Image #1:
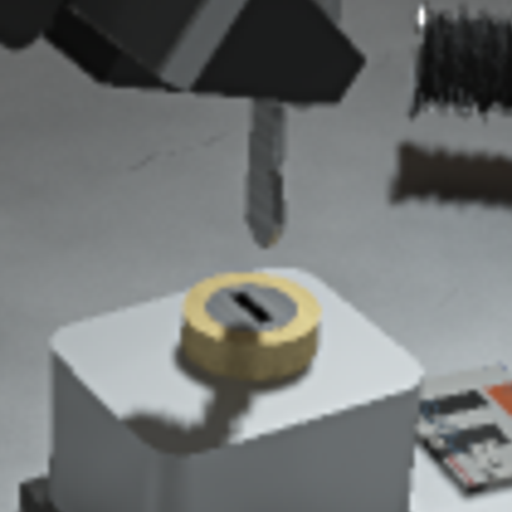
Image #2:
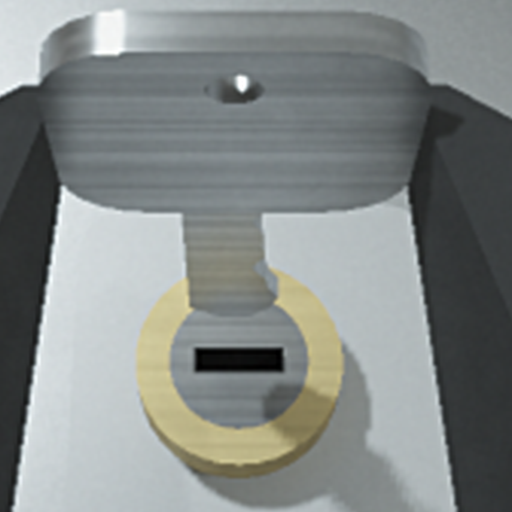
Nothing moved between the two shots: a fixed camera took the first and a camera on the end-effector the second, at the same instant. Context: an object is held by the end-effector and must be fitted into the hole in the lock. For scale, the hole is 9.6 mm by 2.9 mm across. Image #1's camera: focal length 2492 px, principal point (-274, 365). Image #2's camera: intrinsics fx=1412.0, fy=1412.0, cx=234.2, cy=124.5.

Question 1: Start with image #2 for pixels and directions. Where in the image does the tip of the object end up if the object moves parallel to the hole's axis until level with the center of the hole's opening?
(234, 341)
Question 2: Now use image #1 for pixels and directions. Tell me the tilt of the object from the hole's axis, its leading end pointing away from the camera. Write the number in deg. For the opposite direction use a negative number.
0.0
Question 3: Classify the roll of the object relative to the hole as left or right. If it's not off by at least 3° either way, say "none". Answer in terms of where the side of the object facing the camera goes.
none
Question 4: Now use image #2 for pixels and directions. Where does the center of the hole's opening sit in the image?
(238, 359)
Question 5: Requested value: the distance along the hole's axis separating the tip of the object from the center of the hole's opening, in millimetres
11.3 mm
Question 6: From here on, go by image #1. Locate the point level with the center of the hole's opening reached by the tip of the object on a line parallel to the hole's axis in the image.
(260, 303)
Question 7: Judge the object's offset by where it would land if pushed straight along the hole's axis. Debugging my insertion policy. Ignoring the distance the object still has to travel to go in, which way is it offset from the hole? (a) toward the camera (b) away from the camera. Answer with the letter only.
b
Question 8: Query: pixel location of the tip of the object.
(264, 243)
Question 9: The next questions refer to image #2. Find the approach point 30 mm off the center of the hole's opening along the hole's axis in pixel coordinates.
(239, 259)
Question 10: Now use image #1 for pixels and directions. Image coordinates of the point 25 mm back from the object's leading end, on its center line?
(273, 104)
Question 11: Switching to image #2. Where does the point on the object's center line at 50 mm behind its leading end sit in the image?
(234, 67)
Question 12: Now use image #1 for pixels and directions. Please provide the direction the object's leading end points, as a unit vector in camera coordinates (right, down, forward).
[0.06, 0.83, 0.55]
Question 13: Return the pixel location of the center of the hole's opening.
(251, 307)
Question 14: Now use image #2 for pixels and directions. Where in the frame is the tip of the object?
(234, 307)
